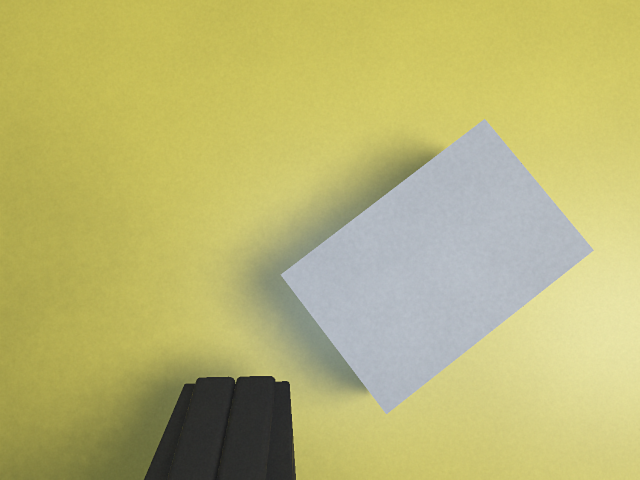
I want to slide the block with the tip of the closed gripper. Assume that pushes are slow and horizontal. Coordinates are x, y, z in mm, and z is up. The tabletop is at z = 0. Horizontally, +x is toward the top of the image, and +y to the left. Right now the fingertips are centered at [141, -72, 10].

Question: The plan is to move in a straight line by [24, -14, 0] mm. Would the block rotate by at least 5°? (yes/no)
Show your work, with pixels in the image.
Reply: The push goes from [243, 438] to [326, 293].
In the image, it goes mostly up.
The center of mass is at [425, 266].
The push's line passes left of the center of mass.
Pushing up, left of the center of mass, turns it clockwise.
Answer: yes

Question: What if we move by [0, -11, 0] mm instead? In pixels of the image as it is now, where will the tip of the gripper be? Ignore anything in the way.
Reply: [308, 438]

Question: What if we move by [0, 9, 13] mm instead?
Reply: [168, 458]

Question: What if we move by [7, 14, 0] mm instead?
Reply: [160, 395]

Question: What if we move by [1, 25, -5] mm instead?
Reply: [103, 424]

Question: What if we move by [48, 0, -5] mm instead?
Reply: [251, 164]
